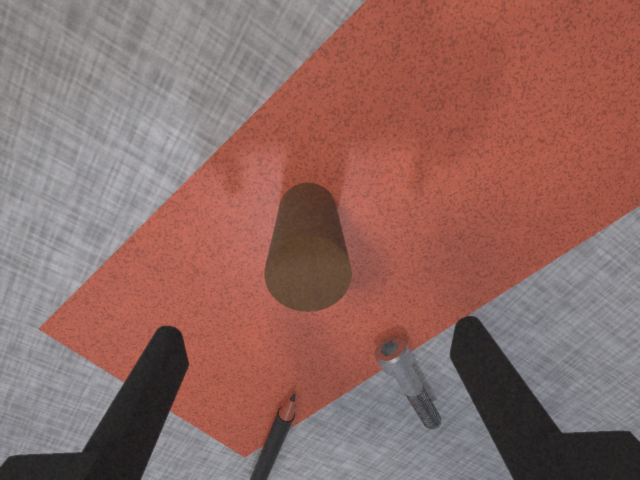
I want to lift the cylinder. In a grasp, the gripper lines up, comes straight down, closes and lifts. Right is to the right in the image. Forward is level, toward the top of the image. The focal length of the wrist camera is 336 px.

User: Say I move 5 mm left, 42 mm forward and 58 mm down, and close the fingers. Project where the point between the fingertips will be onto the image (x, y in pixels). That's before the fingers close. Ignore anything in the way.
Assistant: (304, 188)

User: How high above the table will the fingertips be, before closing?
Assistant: 43 mm

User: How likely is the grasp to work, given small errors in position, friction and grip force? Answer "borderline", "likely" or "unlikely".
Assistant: unlikely
